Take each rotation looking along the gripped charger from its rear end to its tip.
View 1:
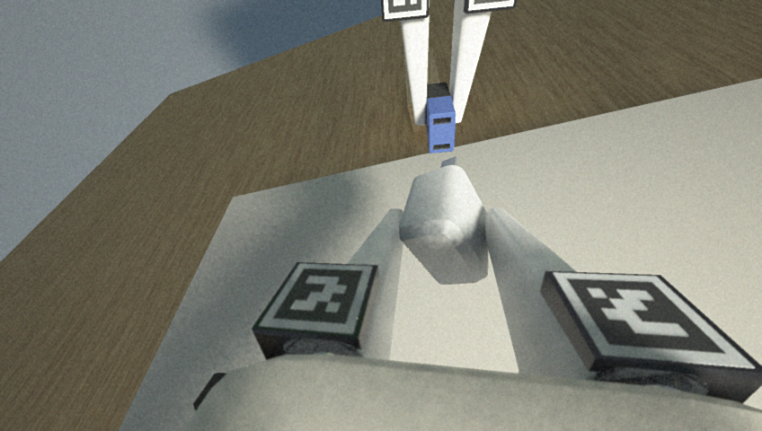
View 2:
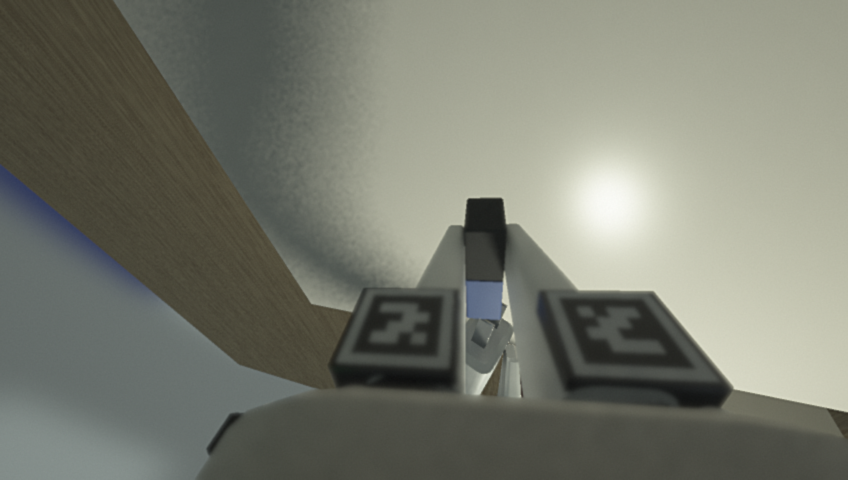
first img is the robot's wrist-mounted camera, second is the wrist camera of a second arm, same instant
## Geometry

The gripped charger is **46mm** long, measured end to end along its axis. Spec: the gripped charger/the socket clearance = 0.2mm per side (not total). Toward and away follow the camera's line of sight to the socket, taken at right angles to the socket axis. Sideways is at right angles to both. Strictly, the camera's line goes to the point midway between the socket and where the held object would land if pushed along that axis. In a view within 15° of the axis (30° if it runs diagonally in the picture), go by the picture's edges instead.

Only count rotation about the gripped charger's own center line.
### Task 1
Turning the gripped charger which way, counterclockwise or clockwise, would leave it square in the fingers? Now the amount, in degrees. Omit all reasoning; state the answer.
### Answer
28° clockwise
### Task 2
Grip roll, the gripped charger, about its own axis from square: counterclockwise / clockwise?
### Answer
Counterclockwise
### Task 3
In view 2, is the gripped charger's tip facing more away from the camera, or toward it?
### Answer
Toward
